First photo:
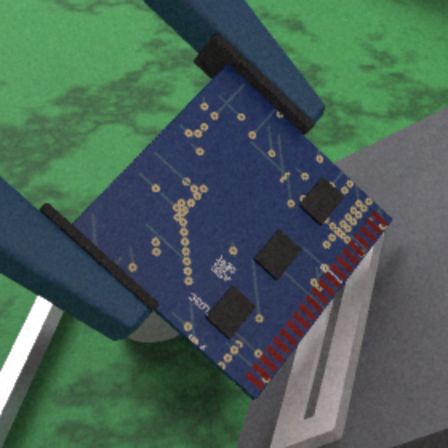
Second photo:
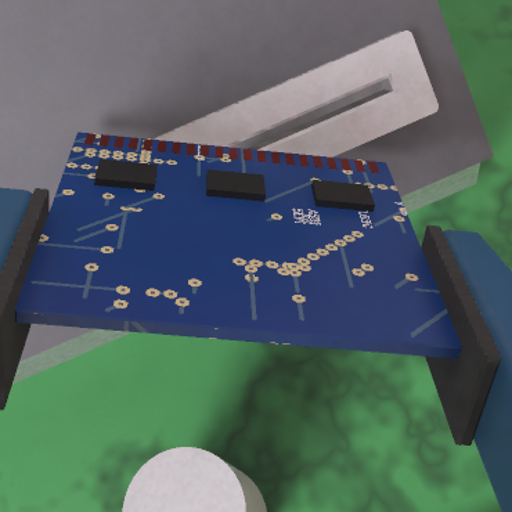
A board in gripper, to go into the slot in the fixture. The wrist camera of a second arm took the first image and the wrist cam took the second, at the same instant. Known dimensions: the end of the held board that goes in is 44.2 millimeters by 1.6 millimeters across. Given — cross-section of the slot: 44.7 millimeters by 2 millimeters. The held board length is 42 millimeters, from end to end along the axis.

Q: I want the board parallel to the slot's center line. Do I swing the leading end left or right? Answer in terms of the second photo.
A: left
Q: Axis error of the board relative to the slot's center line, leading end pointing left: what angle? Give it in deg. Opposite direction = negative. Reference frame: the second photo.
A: -3
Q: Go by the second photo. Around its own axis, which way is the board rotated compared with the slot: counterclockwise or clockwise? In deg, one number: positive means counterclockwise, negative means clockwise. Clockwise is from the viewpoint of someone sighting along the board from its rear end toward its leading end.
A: -29
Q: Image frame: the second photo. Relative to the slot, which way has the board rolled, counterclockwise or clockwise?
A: clockwise
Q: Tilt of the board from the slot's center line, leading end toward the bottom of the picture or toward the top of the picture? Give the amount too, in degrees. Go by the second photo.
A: 19 degrees up
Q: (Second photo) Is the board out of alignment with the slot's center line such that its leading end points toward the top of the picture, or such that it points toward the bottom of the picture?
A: up
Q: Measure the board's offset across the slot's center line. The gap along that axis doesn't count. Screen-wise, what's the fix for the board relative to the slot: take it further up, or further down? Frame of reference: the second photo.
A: Take it further up on the screen.
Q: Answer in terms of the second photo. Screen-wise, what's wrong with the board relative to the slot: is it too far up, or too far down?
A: It's too far down on the screen.
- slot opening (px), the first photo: (329, 325)
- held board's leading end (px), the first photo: (326, 305)
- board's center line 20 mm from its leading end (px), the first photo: (244, 229)
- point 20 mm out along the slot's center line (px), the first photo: (263, 244)
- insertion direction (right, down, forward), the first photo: [0.56, 0.73, 0.38]
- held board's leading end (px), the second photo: (233, 151)
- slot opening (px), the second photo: (250, 145)
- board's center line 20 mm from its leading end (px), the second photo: (236, 222)
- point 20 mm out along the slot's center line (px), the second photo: (265, 163)
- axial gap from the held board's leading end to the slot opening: 2.3 mm
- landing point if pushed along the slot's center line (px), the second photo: (232, 150)
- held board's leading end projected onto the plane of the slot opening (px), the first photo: (334, 314)
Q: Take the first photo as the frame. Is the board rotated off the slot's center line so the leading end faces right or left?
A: right
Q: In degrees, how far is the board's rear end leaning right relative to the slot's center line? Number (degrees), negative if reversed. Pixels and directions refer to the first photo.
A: -8
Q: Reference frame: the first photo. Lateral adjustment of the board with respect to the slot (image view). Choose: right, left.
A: Left
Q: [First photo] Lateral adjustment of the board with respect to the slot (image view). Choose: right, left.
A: Left
